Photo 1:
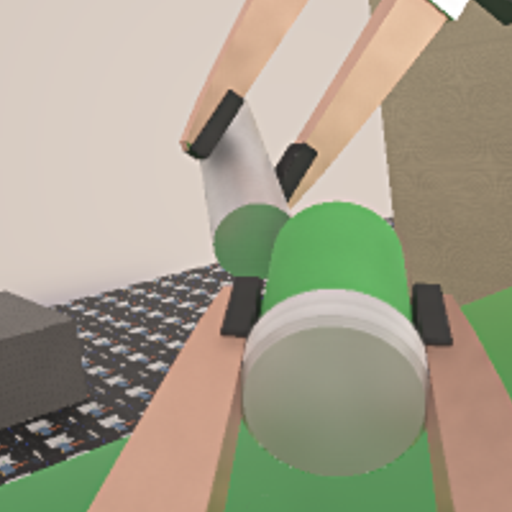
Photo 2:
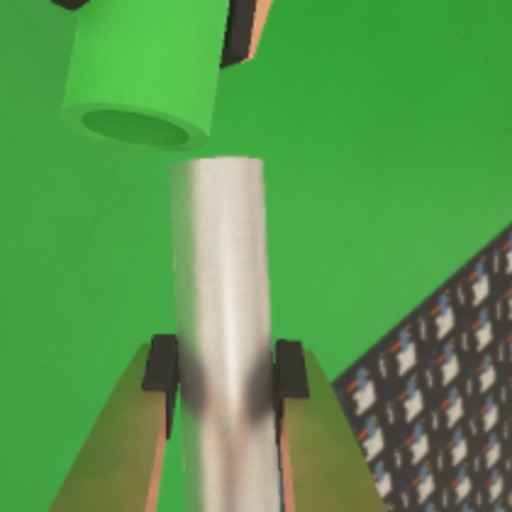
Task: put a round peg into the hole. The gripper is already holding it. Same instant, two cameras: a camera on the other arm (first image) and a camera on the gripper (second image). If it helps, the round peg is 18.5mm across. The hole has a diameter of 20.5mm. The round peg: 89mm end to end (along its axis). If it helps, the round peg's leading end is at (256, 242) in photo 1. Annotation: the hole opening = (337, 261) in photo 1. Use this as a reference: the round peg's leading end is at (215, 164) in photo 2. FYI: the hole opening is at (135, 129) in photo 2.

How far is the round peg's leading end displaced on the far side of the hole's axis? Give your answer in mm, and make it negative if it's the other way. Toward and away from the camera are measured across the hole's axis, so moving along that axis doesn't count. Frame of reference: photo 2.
7.0
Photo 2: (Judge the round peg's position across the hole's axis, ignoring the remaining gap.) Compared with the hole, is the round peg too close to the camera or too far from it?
Too far
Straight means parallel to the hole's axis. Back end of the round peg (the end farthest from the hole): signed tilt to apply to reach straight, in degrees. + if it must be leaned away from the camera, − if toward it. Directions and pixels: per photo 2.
-7°
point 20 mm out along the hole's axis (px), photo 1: (338, 220)
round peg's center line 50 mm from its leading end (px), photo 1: (233, 158)
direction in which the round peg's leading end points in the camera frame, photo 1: [0.15, 0.36, -0.92]
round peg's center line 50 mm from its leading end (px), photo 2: (228, 418)
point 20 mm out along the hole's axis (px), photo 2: (117, 233)
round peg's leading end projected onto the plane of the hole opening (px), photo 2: (217, 152)
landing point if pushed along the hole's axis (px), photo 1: (254, 247)
